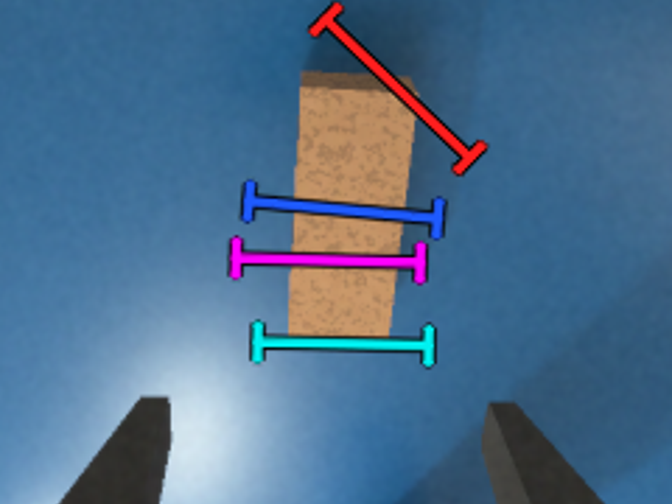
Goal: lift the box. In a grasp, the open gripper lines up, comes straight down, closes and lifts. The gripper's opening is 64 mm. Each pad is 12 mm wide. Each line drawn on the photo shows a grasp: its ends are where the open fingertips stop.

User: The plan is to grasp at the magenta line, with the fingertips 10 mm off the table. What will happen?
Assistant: It's held firmly, and lifts cleanly.
